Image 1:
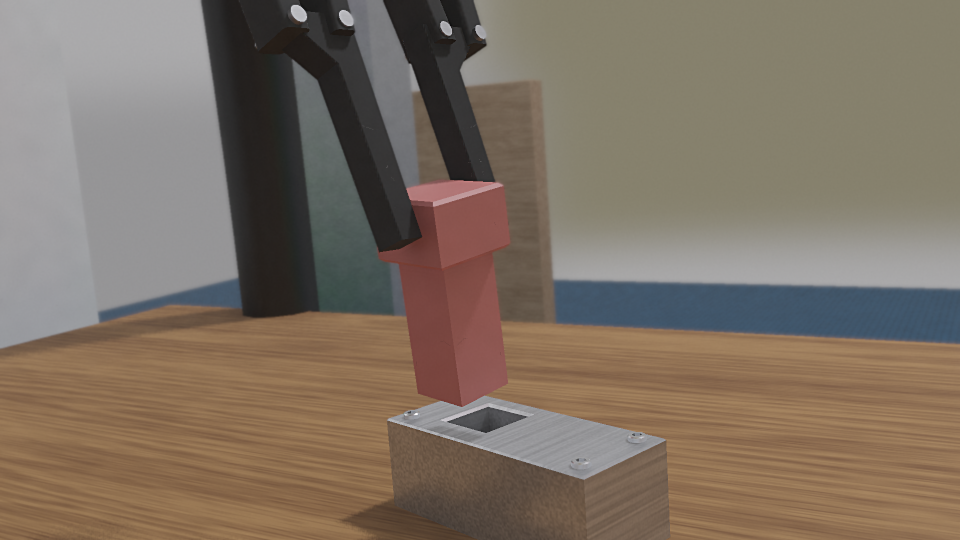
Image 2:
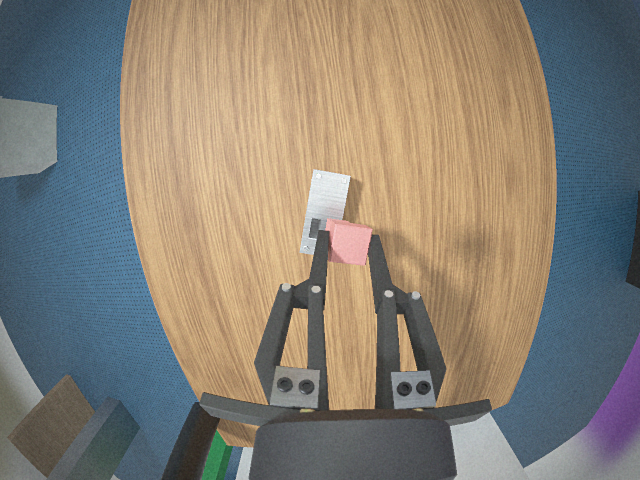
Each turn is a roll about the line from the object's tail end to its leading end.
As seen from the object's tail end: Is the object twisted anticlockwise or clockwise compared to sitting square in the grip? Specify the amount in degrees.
clockwise, 4 degrees
